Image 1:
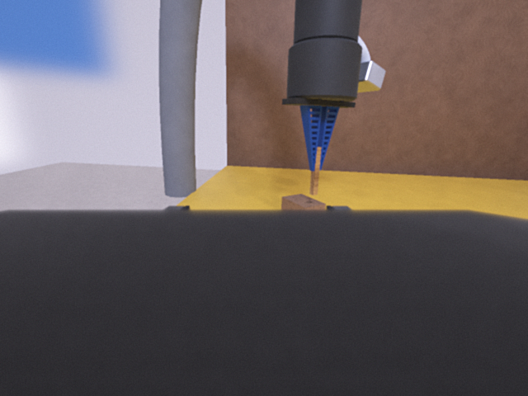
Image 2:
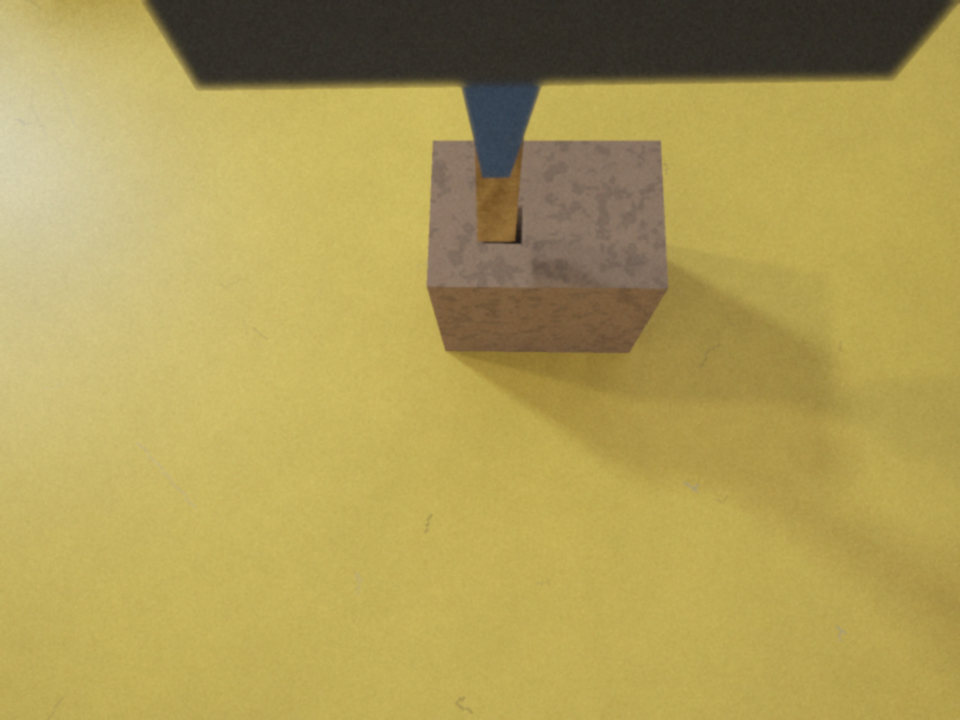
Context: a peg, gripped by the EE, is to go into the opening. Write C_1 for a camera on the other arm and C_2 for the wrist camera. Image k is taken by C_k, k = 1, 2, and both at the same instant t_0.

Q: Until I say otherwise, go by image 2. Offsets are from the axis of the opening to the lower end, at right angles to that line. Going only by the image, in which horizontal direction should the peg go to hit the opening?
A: Rightward
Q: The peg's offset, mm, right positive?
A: -1 mm
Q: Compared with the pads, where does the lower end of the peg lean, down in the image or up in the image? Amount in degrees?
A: 0°
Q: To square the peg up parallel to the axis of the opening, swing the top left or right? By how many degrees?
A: 1° left
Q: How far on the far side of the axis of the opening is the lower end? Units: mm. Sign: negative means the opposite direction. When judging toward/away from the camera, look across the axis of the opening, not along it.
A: -5
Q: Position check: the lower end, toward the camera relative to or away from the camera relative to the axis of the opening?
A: toward
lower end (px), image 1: [313, 194]
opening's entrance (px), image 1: [309, 201]
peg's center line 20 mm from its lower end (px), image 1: [314, 178]
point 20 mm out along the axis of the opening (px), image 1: [310, 186]
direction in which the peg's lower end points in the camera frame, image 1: [-0.02, 0.96, 0.28]
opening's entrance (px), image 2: [502, 224]
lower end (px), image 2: [495, 224]
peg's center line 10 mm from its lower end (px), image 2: [496, 199]
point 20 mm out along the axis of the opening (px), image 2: [502, 174]
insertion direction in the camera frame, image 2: [0.03, 0.26, 0.96]
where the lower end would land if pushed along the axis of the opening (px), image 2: [496, 245]
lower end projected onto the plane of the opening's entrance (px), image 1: [312, 201]
